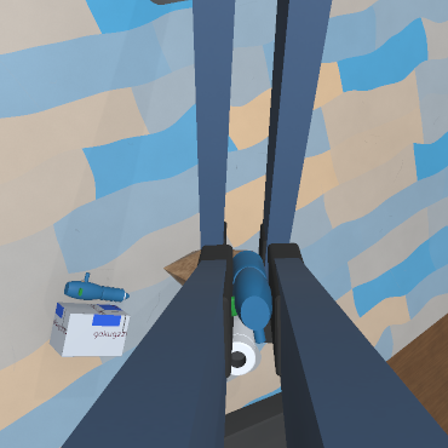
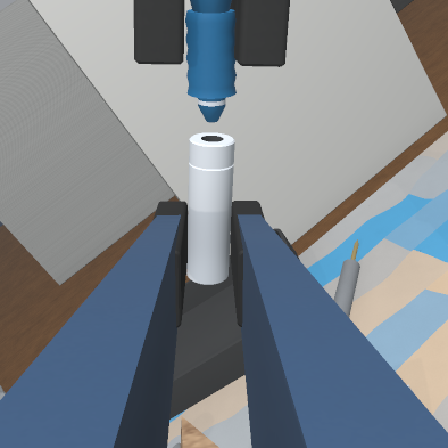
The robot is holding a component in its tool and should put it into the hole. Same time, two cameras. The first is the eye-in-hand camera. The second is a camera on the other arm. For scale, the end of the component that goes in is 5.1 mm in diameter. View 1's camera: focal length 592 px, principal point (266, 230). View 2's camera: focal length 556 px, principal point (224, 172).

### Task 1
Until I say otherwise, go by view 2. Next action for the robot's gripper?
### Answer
Tilt the component's rear end 3 degrees right, pivoting on its tip. Shift the component 37.7 mm farther from the camera. Then slide it straight in.
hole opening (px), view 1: (237, 359)
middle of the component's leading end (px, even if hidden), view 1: (246, 261)
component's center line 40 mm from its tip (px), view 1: (254, 311)
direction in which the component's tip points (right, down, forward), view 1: [-0.08, -0.22, 0.97]
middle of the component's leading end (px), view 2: (212, 120)
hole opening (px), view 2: (212, 138)
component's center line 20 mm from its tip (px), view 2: (210, 8)
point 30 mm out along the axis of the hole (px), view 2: (216, 18)
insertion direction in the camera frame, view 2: [-0.04, 0.94, 0.35]
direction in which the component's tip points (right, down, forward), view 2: [0.00, 0.93, 0.38]
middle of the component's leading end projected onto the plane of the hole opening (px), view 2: (209, 195)
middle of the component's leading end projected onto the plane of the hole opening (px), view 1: (246, 246)
